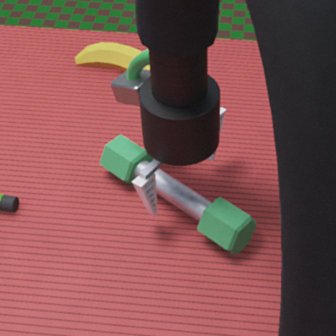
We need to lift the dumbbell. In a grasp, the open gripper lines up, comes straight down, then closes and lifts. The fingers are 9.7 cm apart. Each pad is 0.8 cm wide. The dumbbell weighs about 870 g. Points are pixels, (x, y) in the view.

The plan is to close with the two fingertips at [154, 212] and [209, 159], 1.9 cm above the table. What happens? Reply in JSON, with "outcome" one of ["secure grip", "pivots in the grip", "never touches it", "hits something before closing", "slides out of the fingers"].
{"outcome": "secure grip"}
